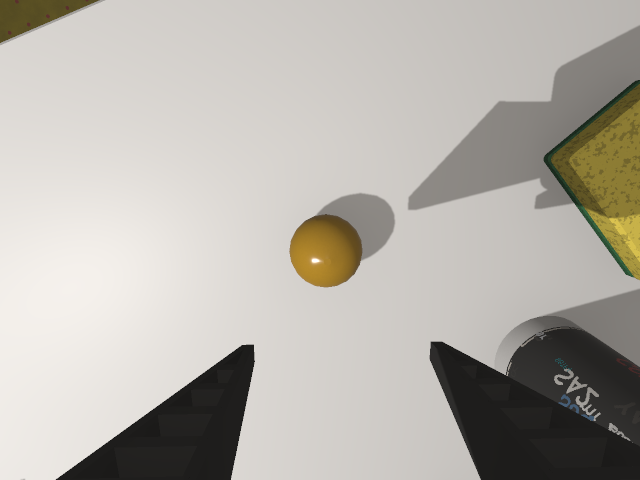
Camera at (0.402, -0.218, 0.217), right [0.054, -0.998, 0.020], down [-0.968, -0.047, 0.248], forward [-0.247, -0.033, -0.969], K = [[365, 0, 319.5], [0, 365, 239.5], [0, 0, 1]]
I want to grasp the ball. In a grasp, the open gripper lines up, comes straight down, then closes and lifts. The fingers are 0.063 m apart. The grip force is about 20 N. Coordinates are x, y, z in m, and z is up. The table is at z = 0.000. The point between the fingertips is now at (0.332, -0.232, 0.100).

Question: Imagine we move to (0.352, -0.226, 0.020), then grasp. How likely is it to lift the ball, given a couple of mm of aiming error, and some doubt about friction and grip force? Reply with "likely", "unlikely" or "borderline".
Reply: likely
